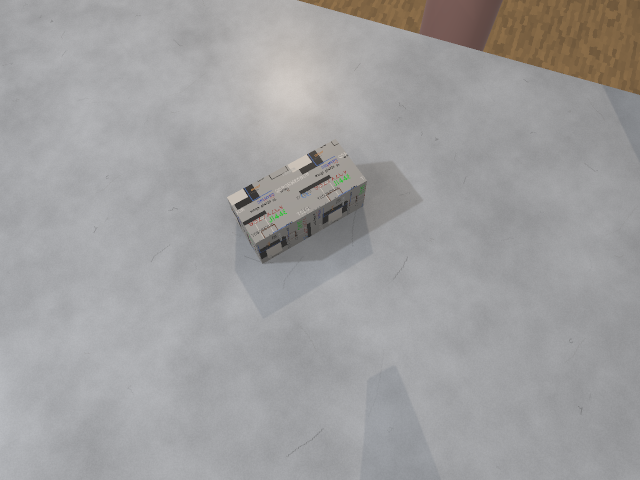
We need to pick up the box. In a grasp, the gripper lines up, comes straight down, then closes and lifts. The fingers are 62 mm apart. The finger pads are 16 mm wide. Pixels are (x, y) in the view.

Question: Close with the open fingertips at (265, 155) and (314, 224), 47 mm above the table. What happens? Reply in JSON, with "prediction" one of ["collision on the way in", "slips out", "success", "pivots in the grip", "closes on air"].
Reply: {"prediction": "closes on air"}
